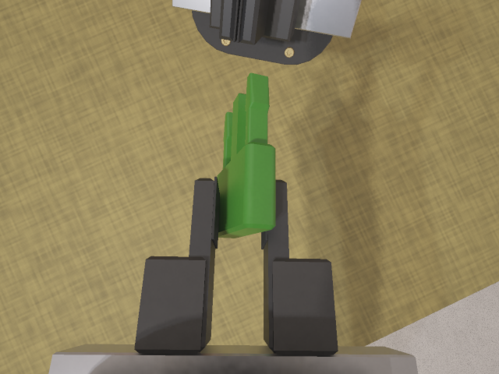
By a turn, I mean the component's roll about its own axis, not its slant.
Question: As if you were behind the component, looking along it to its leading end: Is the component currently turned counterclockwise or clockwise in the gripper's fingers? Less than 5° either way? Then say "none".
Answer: clockwise
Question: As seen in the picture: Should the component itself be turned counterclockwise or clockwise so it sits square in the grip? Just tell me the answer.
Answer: counterclockwise
